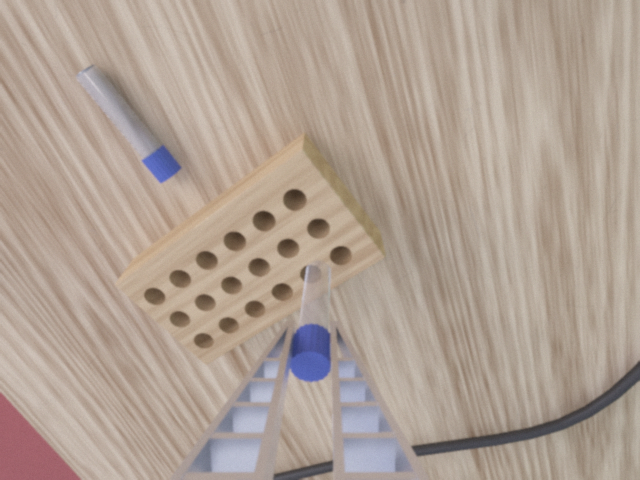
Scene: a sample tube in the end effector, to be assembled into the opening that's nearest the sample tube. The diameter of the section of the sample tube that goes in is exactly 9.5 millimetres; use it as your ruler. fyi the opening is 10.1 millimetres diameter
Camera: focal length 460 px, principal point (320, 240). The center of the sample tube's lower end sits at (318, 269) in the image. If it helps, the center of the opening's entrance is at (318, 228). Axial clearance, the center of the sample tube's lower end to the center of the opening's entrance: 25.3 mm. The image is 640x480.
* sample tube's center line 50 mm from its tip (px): (310, 360)
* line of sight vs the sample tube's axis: 32°
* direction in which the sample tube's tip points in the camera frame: [0.04, -0.47, 0.88]
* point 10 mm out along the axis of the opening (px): (318, 239)
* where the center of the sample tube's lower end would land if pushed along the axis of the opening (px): (319, 238)

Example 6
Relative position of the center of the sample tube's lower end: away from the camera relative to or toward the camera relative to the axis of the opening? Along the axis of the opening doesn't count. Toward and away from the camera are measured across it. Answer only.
away

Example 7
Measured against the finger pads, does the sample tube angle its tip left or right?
right

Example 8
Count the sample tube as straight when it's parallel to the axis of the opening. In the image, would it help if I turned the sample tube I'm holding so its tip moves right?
No

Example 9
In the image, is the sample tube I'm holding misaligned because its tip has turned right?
Yes
